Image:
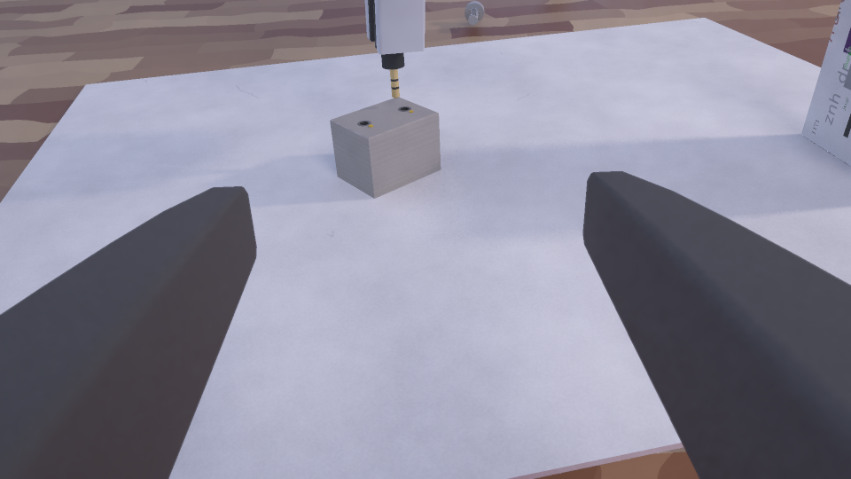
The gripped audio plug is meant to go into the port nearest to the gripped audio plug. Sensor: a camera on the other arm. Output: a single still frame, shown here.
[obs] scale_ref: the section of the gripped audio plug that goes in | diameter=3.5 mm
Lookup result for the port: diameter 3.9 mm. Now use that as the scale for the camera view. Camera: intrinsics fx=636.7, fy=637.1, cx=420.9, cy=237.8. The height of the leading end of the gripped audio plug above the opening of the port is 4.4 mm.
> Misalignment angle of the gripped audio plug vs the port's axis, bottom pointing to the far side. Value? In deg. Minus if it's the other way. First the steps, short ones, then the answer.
If it were straight, the gripped audio plug would be seen about 69° from end-on
It's seen about 71° from end-on
Its upper end leans 71 - 69 = 2° to the far side, so its bottom points to the near side
Answer: -2
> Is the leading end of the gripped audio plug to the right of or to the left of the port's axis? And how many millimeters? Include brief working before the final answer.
Bottom at (395, 97), port at (404, 109)
Gap along the axis ≈ 4.4 mm
Pushed straight in, it lands at (396, 106)
Its miss has a component of 7.7 px left
Scale that way ≈ 2.24 px/mm
Offset = 7.7 / 2.24 = 3.4 mm
Answer: Left, 3.4 mm
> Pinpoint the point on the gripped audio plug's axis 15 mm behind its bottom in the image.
(393, 63)
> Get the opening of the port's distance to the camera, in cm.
28.9 cm
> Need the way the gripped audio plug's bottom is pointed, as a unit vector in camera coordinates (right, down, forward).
[0.06, 0.85, 0.52]
